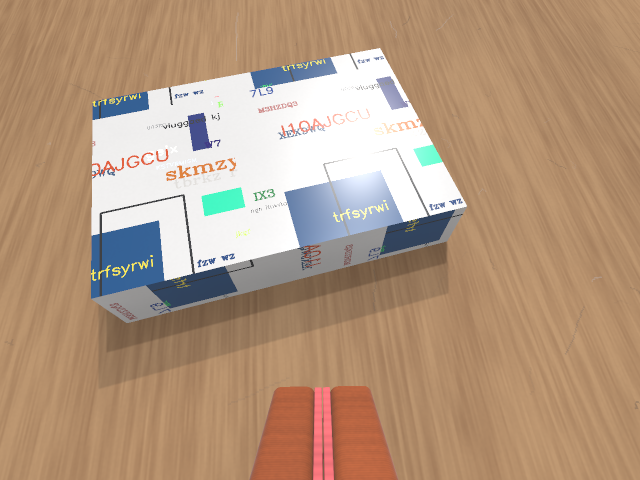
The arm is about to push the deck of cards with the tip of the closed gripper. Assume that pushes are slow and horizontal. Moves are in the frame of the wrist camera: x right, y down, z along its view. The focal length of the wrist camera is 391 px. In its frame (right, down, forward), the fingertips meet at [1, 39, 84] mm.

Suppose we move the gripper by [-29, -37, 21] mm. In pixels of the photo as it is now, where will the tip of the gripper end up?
[212, 246]

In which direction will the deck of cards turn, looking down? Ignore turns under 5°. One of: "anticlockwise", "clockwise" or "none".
clockwise

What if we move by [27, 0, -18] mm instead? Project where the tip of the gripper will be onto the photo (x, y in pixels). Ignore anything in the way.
[482, 469]
